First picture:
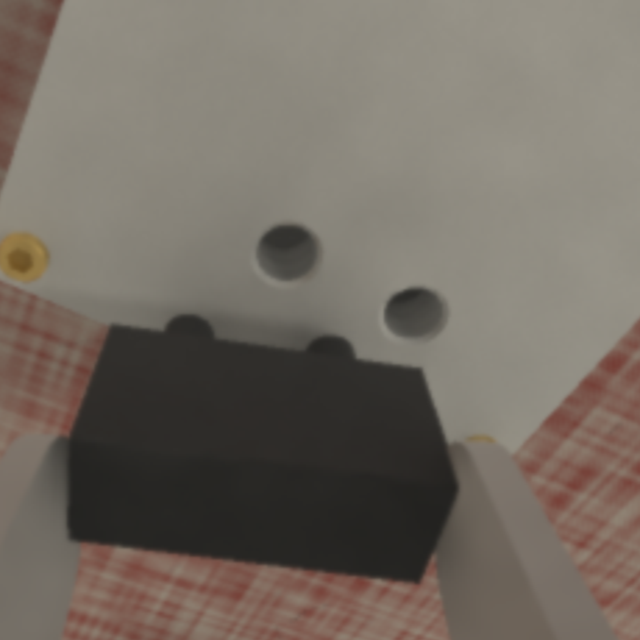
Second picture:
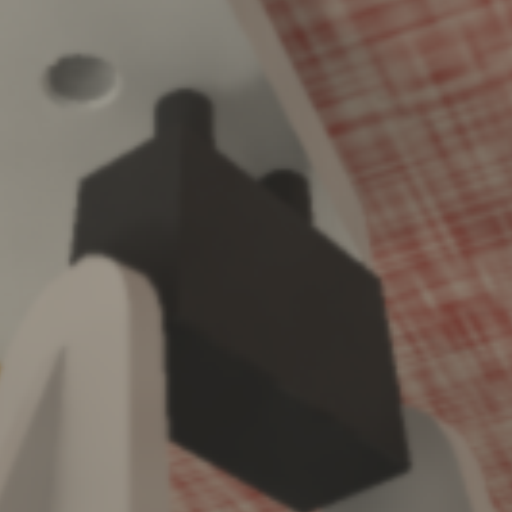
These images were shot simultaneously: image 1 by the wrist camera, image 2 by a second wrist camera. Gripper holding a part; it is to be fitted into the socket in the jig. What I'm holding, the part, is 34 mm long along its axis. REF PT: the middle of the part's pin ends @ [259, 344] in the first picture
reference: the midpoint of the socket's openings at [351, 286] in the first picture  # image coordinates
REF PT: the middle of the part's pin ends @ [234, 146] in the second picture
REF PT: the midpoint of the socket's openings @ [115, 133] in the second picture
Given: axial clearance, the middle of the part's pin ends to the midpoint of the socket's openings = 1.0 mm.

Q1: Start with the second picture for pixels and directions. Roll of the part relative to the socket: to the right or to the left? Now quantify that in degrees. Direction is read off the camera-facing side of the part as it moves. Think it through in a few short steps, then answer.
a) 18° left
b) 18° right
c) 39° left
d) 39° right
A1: Across its leading end, its midline runs from [213, 158] to [256, 134]
Matched to the socket, that would run from [209, 153] to [260, 138]
So it's rolled about 18° to the left
Answer: a
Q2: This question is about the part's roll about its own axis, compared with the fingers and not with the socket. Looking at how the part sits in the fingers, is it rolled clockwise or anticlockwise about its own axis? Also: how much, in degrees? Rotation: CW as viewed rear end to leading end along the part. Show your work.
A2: Across its leading end, its midline runs from [213, 158] to [256, 134]
Square in the fingers, that would run from [216, 160] to [253, 132]
So it's rolled about 9° clockwise
Answer: clockwise, 9°
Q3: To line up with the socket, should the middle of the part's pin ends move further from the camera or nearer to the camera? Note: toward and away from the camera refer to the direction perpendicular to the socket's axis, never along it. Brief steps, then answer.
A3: The second picture: leading end at [234, 146], socket at [115, 133]
The first picture: leading end at [259, 344], socket at [351, 286]
Let g be the gap along the axis, d the offset away from the second picture's camera, and s the offset to the right in the second picture
s ≈ 15.7 mm
In the second picture it looks 0.9 mm out along the axis: 0.78 g + 0.62 d - 0.05 s = 0.9
In the first picture it looks 5.2 mm out along the axis: 0.47 g - 0.8 d + 0.37 s = 5.2
Solving: g = 1.1 mm, d = 1.4 mm
Answer: nearer
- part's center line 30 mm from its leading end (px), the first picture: [257, 489]
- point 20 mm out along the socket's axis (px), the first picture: [370, 366]
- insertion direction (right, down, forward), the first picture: [0.02, -0.52, 0.85]
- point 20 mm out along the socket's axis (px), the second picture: [102, 281]
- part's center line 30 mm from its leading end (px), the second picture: [245, 387]
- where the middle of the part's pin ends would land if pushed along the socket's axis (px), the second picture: [234, 139]
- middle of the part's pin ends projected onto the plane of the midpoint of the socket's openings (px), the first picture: [259, 340]
